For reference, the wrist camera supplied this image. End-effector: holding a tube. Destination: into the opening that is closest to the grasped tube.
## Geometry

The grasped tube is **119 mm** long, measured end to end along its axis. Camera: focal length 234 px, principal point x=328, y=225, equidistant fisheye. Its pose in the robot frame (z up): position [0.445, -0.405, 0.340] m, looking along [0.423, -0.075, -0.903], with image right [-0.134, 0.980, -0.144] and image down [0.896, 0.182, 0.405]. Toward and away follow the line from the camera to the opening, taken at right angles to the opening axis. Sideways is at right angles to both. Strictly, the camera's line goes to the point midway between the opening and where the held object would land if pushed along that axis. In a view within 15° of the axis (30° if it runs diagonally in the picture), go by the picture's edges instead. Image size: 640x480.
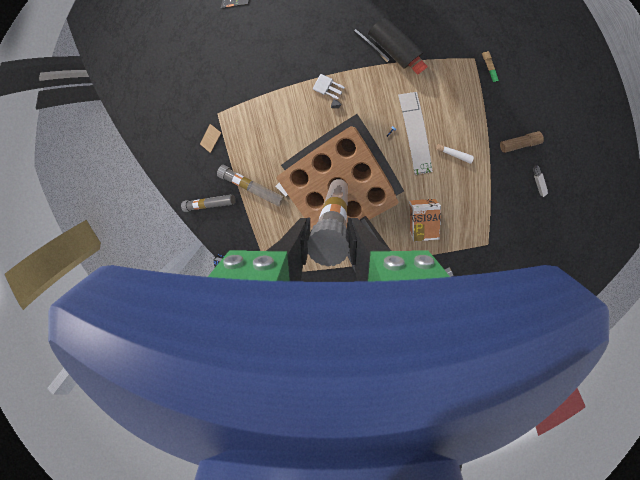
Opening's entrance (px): x=337, y=187
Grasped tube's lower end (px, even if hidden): x=338, y=187
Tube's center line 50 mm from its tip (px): x=335, y=204
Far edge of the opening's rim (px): x=334, y=195
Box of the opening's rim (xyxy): [328, 178, 346, 195]
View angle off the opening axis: 16°
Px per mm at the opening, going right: 1.0
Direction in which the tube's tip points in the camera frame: [0.09, -0.41, 0.91]
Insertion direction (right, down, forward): [0.14, -0.40, 0.90]
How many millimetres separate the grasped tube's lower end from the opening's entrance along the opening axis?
Can't tell exactly from this far: about 2 to 27 mm. A closer look would settle it.
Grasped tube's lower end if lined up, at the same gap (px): x=336, y=189
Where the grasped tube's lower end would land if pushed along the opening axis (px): x=339, y=185
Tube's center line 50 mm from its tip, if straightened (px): x=332, y=204
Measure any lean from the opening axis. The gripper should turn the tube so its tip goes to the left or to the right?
So the tip goes to the right.
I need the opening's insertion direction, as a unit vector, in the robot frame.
[0.00, 0.00, -1.00]
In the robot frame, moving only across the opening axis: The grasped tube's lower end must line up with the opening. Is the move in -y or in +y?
-y
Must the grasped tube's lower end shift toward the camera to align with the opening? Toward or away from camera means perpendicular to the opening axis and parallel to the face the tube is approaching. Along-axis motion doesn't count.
No
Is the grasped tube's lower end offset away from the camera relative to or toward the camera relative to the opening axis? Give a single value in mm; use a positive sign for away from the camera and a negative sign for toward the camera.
-2
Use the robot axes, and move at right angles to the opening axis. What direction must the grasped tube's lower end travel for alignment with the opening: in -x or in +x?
+x
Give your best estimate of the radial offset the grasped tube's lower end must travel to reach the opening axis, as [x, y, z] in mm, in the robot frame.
[1.7, -1.8, 0.0]
